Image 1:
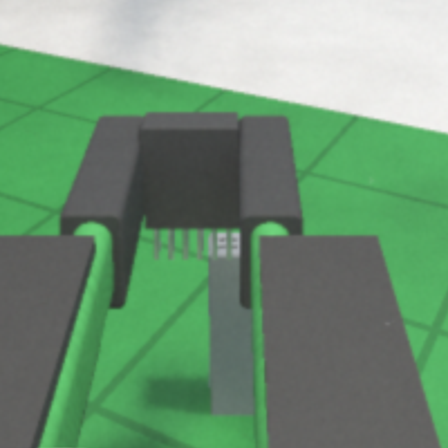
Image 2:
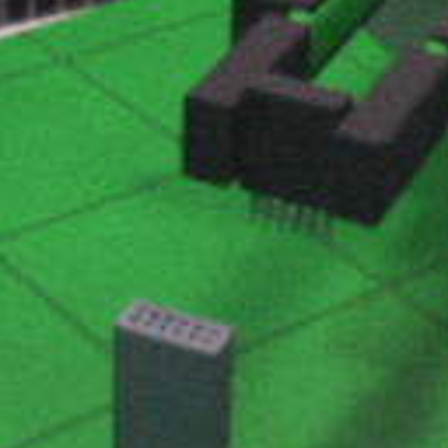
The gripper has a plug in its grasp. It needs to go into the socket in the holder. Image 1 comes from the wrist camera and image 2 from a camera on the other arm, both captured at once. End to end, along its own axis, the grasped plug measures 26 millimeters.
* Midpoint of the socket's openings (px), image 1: [253, 242]
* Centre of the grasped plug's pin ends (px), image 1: [193, 254]
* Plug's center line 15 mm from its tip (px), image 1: [191, 176]
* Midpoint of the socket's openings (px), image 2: [174, 325]
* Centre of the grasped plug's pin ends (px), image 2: [289, 228]
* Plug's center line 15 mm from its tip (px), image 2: [294, 148]
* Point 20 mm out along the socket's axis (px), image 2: [177, 218]
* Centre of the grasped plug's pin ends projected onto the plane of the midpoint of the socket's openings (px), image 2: [286, 280]
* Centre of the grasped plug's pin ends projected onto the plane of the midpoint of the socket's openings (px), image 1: [194, 305]
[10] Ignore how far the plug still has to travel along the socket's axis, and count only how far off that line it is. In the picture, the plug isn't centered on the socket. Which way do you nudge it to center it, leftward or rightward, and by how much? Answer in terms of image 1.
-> Rightward, 11 mm
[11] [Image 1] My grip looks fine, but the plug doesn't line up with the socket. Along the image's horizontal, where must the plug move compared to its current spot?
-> To the right of it.
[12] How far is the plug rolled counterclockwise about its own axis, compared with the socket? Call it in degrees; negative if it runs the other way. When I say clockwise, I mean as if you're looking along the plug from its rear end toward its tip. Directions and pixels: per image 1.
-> 0
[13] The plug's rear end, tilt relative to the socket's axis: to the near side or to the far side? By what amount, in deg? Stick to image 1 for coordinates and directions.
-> 0°
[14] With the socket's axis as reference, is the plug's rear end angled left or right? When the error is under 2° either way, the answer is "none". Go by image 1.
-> none
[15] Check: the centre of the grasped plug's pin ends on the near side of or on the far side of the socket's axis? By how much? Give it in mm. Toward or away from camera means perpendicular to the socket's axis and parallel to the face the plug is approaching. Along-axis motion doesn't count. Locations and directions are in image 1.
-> 20 mm to the near side
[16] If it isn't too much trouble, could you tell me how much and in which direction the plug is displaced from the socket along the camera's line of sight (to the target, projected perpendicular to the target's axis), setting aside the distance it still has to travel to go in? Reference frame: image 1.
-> 20 mm toward the camera
